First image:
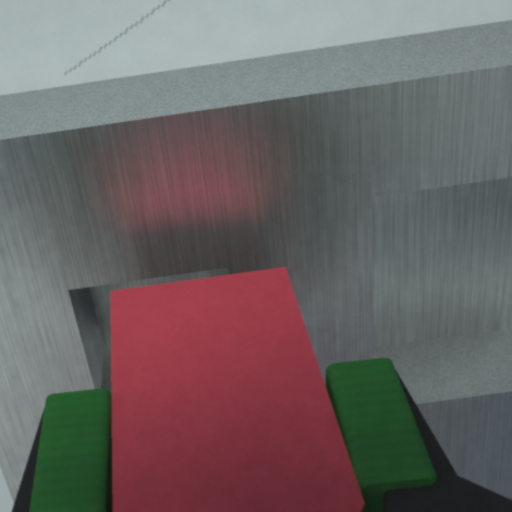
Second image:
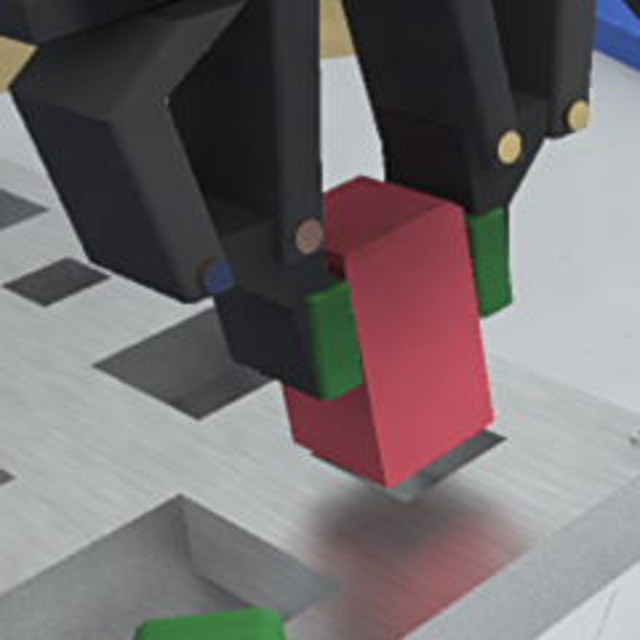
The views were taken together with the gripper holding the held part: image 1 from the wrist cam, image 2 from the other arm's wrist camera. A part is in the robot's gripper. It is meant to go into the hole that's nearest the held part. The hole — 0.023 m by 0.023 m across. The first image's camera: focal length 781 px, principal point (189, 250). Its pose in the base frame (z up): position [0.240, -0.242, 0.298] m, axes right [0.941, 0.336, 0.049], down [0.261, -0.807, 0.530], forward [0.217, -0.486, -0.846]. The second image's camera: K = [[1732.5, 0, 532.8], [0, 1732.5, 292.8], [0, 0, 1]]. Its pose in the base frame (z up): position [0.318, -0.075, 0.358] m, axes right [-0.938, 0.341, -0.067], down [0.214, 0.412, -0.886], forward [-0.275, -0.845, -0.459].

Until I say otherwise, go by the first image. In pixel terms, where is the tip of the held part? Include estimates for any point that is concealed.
(205, 339)
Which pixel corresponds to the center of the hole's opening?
(161, 342)
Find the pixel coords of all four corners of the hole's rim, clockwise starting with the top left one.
(68, 290), (229, 267), (245, 389), (99, 408)
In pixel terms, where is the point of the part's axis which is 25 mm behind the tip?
(229, 486)
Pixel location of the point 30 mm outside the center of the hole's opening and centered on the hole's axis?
(165, 505)
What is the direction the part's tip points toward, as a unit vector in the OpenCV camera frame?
[-0.09, -0.56, 0.83]
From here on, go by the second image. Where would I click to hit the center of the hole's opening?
(408, 446)
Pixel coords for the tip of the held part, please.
(394, 438)
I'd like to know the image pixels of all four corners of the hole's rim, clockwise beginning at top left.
(309, 454), (410, 395), (508, 438), (406, 502)
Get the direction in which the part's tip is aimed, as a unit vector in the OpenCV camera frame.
[0.12, 0.88, 0.46]
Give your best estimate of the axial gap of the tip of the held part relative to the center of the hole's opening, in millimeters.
6.9 mm
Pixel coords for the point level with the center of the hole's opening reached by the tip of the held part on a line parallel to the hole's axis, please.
(399, 474)
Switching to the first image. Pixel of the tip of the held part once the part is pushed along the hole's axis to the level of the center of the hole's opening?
(202, 309)
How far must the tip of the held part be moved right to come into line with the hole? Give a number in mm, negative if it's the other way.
-6.3
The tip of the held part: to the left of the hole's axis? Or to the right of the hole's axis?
Right
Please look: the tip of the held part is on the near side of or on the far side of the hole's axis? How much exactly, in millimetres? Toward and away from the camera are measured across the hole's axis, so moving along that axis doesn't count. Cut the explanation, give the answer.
Near side, 5.4 mm
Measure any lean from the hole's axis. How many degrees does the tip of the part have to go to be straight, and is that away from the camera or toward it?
1.9°, away from the camera
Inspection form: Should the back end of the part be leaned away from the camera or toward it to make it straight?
The back end should be leaned 1.9° toward the camera.
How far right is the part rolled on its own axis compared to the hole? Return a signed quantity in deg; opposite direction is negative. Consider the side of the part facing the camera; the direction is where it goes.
+1.7
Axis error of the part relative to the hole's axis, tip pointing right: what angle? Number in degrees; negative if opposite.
-2.3
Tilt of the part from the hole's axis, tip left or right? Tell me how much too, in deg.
Left, 2.3°
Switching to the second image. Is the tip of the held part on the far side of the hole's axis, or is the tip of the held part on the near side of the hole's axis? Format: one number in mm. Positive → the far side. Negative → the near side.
-8.1
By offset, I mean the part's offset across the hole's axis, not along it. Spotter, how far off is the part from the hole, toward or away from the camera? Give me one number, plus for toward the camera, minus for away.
+8.1 mm
